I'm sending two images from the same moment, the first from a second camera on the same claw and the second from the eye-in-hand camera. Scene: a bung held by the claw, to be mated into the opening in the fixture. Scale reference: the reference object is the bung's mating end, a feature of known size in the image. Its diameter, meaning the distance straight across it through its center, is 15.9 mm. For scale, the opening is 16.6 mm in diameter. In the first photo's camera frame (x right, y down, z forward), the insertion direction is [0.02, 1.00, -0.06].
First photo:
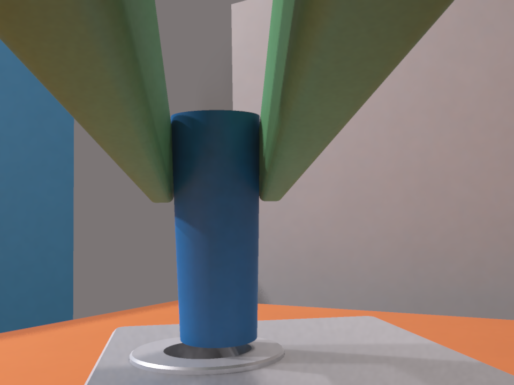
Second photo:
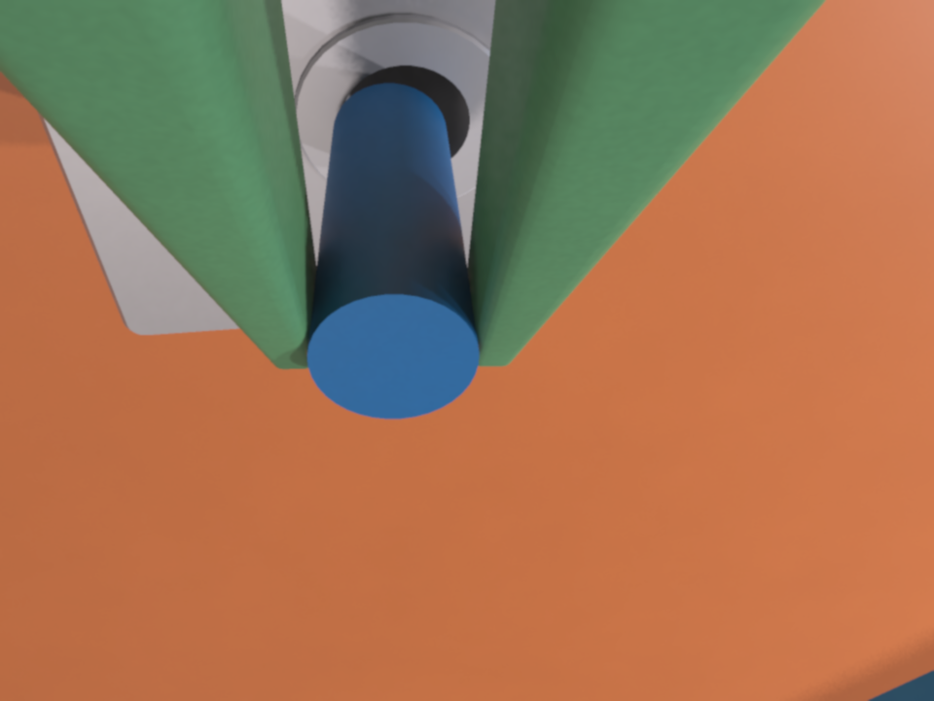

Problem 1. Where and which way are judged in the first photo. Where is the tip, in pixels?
x=218, y=337

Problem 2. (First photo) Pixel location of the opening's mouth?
x=207, y=348

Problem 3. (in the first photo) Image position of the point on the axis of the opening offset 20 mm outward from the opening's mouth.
x=206, y=242

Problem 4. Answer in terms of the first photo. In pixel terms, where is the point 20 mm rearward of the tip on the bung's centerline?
x=217, y=232

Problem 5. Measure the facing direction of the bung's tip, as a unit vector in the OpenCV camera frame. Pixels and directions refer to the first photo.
[0.02, 1.00, -0.01]

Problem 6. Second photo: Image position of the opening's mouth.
x=406, y=122

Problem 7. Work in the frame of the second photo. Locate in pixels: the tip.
x=390, y=135

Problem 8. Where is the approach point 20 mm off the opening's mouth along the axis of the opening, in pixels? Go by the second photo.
x=409, y=220

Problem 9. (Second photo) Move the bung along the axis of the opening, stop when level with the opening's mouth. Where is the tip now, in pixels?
x=389, y=126

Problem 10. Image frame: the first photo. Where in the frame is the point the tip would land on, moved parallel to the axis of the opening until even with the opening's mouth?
x=219, y=347

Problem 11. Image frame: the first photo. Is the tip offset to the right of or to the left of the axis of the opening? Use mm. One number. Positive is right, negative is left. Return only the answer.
2.1

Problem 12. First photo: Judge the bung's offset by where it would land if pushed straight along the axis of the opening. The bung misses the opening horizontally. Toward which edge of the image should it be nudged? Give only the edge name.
left

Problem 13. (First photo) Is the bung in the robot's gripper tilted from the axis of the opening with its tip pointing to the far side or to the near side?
Far side

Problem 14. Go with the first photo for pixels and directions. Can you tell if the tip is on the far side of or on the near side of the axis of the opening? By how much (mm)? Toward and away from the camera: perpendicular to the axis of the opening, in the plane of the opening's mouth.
0.6 mm to the far side
